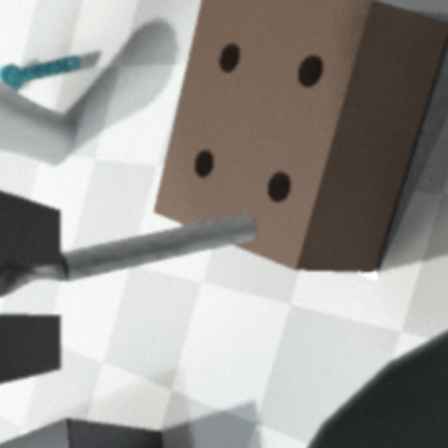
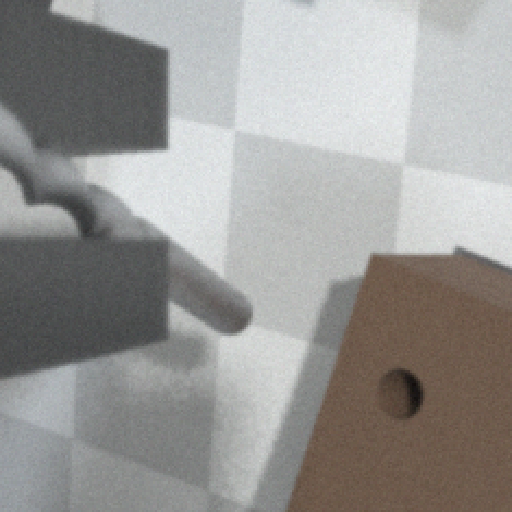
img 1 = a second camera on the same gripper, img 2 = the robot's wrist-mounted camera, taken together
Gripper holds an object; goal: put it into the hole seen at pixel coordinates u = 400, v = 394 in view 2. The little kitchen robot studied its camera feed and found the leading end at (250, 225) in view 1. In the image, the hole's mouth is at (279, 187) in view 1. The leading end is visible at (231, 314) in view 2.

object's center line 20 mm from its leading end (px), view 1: (119, 255)
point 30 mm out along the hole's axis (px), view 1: (130, 170)
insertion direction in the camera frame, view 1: [0.84, -0.01, 0.54]
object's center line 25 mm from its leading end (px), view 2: (145, 252)
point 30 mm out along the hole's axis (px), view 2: (222, 417)
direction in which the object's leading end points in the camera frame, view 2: [0.34, 0.22, 0.91]
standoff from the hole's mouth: 16 mm
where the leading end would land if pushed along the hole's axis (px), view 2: (320, 310)
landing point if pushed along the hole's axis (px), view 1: (324, 231)

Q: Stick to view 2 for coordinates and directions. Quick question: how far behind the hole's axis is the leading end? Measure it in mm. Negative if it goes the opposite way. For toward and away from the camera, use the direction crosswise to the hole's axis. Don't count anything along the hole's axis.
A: 8

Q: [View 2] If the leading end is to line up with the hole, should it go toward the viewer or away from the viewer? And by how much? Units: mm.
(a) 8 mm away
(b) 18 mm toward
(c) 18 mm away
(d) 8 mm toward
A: d

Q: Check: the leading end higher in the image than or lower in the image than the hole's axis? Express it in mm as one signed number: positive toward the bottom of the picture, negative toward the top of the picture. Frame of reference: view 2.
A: -9

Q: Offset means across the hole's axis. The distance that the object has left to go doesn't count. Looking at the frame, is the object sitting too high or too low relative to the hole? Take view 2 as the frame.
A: Too high

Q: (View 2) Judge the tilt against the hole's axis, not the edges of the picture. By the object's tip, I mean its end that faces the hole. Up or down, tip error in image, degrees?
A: Down 11°

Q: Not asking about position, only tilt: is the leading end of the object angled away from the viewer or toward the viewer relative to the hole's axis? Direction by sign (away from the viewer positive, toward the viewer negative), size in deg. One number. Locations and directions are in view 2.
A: 19

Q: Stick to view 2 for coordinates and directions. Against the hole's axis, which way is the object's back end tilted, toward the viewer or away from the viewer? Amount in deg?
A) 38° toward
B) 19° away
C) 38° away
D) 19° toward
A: D
